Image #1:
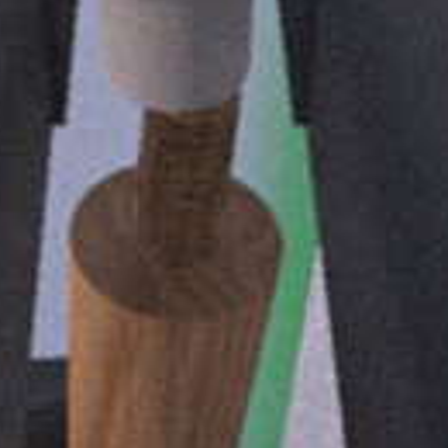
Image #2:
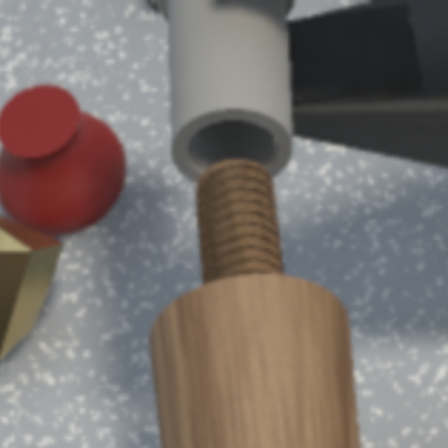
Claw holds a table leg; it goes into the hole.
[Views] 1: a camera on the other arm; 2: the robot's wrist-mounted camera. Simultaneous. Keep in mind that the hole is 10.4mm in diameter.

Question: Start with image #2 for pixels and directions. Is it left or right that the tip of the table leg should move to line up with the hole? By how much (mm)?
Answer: 0 mm
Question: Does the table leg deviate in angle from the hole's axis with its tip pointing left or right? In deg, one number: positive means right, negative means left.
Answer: -3.2
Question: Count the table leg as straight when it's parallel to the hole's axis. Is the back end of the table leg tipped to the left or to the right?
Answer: right
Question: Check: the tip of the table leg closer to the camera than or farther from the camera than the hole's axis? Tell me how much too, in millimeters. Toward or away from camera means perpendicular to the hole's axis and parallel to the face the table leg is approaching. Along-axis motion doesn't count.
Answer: 2 mm farther
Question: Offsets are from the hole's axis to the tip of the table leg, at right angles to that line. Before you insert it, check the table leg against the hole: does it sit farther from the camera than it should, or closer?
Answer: Farther
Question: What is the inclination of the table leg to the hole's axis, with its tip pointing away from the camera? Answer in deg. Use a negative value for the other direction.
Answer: +4.6
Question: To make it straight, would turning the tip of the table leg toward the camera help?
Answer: Yes
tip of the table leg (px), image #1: (194, 85)
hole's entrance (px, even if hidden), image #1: (176, 59)
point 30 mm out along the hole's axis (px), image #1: (175, 261)
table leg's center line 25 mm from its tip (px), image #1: (173, 262)
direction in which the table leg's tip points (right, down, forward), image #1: [0.08, -0.84, -0.54]
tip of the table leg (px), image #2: (233, 186)
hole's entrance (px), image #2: (231, 151)
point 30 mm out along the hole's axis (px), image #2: (240, 383)
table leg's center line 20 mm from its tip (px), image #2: (248, 330)
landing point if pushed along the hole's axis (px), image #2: (233, 161)
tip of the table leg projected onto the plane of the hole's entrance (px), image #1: (194, 59)
